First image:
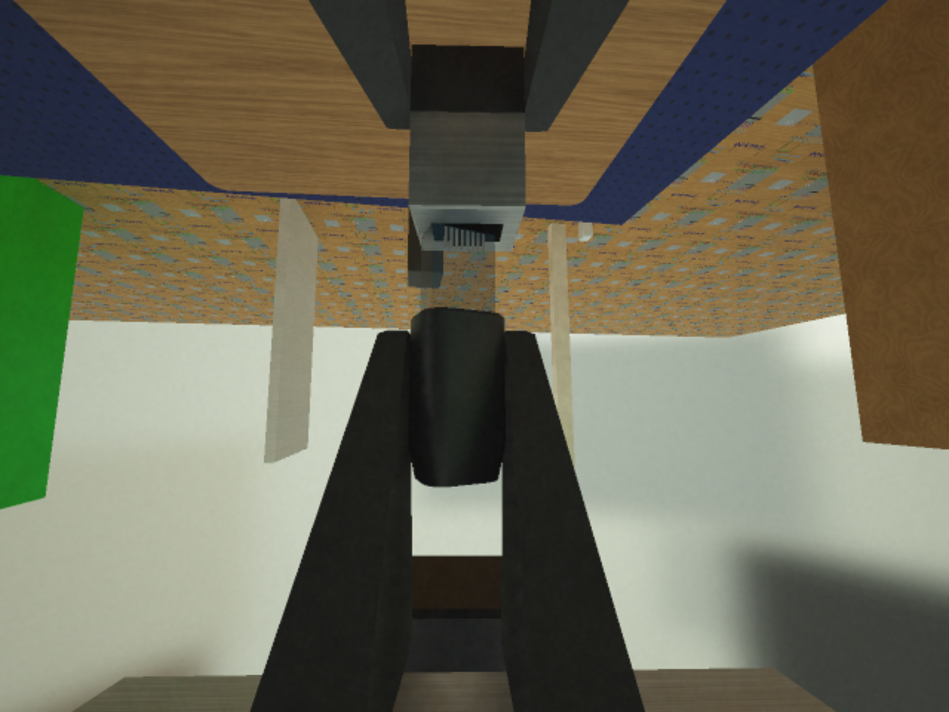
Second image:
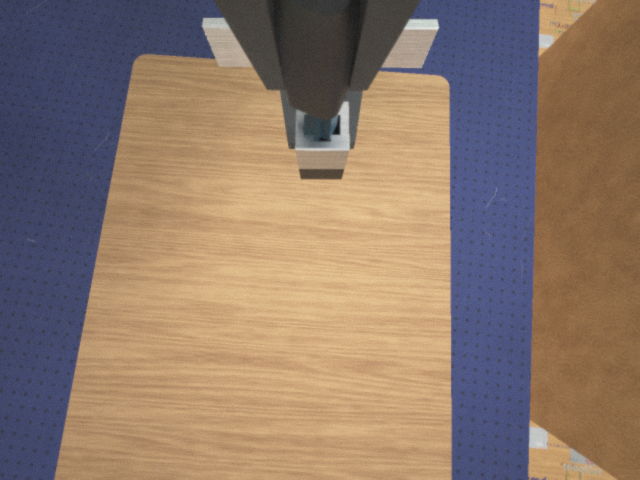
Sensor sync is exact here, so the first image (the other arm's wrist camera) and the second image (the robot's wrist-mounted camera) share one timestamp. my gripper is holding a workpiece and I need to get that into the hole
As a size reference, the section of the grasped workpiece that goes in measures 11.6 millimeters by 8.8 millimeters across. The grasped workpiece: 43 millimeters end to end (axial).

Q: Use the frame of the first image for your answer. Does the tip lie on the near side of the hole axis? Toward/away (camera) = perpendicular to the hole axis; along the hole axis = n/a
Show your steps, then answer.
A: The first image: tip at [457, 235], hole at [467, 233]
The second image: tip at [317, 126], hole at [322, 124]
Let g be the gap along the axis, d the offset away from the first image's camera, and s the offset to the right in the first image
s ≈ -1.7 mm
In the first image it looks 0.4 mm out along the axis: 0.91 g + 0.41 d + 0.01 s = 0.4
In the second image it looks -0.5 mm out along the axis: 0.52 g - 0.85 d + 0.02 s = -0.5
Solving: g = 0.2 mm, d = 0.6 mm
Final answer: No

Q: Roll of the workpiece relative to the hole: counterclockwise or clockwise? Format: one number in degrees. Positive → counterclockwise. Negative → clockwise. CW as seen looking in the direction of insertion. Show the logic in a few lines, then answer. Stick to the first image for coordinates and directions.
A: Across its tip, its midline runs from [426, 229] to [486, 240]
Matched to the hole, that would run from [425, 234] to [489, 235]
So it's rolled about 23° clockwise
Final answer: -23

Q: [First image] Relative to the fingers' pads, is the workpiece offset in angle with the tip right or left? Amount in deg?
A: 0 deg
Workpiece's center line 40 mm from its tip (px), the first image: [456, 462]
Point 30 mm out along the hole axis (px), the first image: [466, 401]
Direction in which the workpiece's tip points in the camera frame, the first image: [0.00, -0.99, 0.10]
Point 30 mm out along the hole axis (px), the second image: [324, 45]
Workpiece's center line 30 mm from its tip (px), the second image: [317, 47]
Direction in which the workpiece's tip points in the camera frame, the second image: [-0.01, 0.12, 0.99]
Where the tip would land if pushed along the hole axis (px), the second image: [317, 126]
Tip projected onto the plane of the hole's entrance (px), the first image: [457, 234]

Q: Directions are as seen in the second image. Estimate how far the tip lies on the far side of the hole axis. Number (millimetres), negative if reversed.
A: -0.6

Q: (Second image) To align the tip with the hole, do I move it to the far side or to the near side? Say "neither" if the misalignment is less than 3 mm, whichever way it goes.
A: neither
